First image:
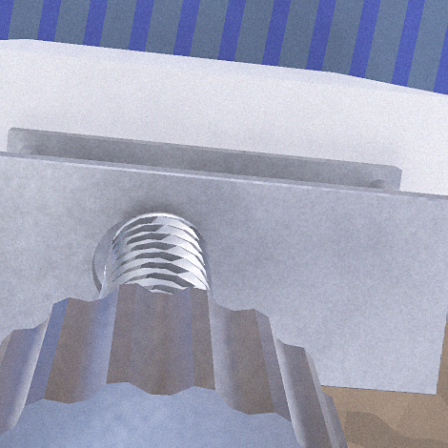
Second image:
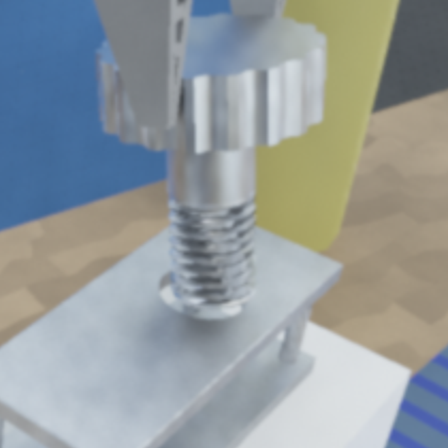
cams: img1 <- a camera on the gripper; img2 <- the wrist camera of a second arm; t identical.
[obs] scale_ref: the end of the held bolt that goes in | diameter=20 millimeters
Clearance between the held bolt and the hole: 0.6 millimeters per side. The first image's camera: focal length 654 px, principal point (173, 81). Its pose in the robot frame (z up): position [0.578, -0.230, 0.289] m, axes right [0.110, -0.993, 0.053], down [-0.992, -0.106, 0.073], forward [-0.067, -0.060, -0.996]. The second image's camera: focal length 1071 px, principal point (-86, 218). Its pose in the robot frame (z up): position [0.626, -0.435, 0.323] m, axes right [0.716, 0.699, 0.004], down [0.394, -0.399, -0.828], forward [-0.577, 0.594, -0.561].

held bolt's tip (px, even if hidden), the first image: (158, 255)
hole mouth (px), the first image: (144, 266)
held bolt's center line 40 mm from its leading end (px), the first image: (152, 412)
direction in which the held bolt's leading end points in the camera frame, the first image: [0.00, -0.29, 0.96]
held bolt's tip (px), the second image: (213, 291)
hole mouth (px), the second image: (202, 291)
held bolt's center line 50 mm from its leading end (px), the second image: (208, 93)
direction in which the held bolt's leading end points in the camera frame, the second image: [0.13, 0.90, 0.41]
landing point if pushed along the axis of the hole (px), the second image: (210, 302)
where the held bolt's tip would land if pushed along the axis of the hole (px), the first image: (158, 249)
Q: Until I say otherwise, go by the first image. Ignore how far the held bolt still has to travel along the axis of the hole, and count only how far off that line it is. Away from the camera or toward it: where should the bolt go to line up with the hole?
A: Away from it
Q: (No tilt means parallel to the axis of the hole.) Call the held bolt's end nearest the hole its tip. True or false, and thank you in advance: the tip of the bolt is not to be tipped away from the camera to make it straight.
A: False
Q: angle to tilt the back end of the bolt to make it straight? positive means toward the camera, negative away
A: +12.2°
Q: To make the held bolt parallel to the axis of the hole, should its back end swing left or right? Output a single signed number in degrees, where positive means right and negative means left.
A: +3.6
